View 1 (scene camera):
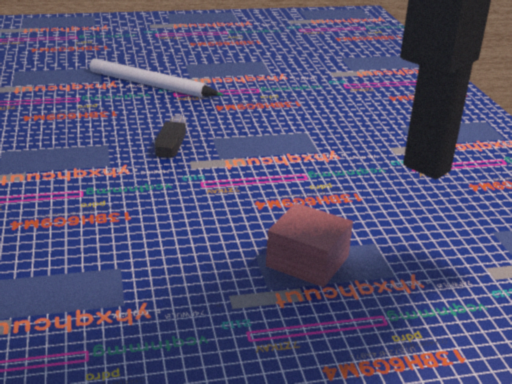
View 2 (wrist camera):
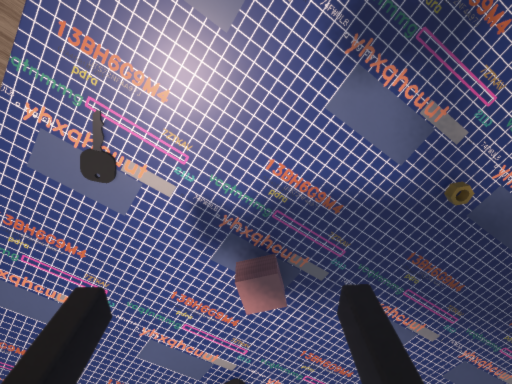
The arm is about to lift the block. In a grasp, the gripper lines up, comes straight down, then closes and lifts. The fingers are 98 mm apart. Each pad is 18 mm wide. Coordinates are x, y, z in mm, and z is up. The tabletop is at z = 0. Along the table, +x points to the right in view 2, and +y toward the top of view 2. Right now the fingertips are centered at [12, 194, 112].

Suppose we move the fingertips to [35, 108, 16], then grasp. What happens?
It's held firmly, and lifts cleanly.

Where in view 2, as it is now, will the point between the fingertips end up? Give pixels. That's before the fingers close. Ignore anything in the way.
[264, 286]
